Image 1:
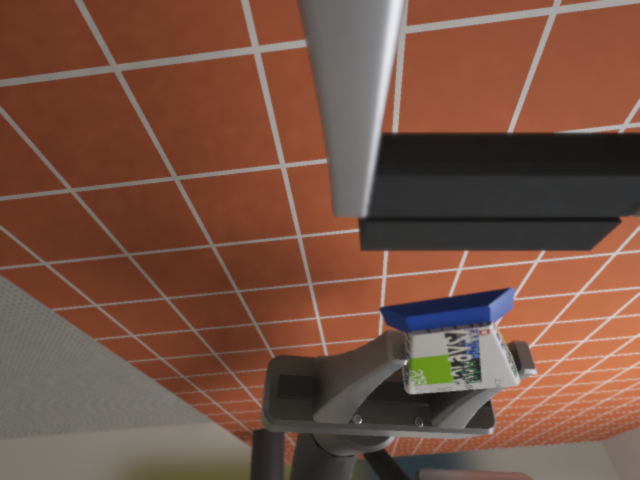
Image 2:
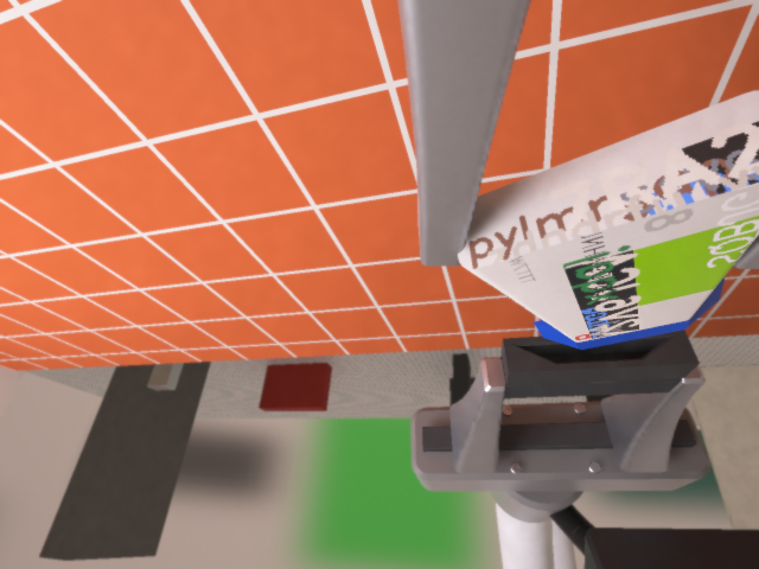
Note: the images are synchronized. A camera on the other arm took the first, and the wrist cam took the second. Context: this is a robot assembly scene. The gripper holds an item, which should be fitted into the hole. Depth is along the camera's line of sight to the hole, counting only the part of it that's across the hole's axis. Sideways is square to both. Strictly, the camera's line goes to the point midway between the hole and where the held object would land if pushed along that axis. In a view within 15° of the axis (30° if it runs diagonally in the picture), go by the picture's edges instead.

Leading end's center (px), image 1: (444, 304)
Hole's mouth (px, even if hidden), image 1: (468, 230)
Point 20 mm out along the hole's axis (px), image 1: (443, 275)
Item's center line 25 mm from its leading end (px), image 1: (451, 341)
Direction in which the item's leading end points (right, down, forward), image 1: [-0.34, -0.61, -0.71]
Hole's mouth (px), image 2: (595, 350)
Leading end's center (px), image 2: (627, 331)
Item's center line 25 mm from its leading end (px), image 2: (618, 284)
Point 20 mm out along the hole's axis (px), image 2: (614, 315)
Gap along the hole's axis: 24.3 mm
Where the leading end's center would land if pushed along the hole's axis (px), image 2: (601, 372)
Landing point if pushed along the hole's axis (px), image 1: (476, 255)

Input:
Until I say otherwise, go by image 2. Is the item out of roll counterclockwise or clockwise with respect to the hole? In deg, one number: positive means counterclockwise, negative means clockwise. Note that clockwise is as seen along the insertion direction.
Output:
1

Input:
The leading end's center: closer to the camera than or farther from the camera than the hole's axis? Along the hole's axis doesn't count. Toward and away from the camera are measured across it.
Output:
Closer

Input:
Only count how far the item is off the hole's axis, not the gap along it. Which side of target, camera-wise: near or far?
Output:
Near.

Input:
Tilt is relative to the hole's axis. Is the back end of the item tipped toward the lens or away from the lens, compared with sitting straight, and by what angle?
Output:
Toward the lens, 16°

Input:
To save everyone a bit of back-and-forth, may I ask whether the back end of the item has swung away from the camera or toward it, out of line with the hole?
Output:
Toward

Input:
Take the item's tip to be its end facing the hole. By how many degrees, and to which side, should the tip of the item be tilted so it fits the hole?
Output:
13° to the left

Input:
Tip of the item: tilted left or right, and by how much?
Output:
Right by 13°

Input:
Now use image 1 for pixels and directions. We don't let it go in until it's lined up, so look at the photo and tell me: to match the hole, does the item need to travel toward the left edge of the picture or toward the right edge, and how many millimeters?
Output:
Toward the left edge, 4.2 mm

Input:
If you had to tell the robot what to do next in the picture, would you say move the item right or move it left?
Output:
I'd say move it left.
